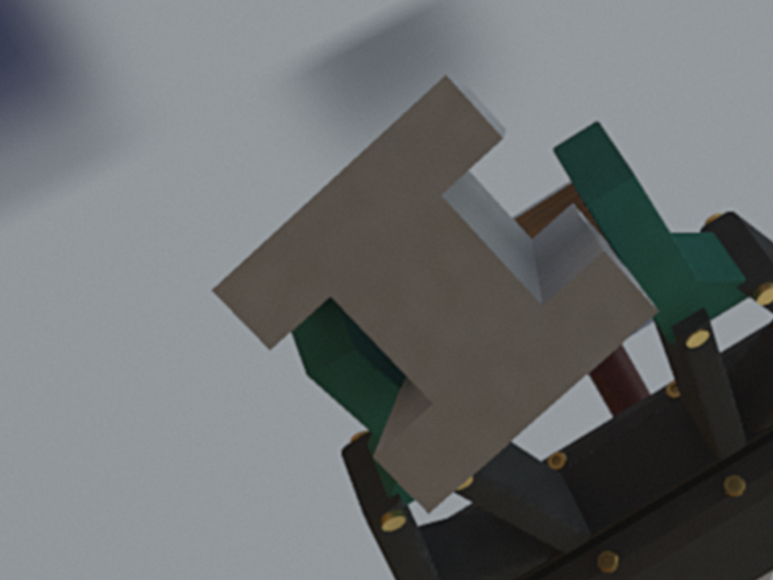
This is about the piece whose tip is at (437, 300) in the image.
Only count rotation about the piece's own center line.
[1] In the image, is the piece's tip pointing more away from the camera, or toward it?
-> toward
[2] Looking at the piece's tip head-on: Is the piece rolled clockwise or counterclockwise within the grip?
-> counterclockwise
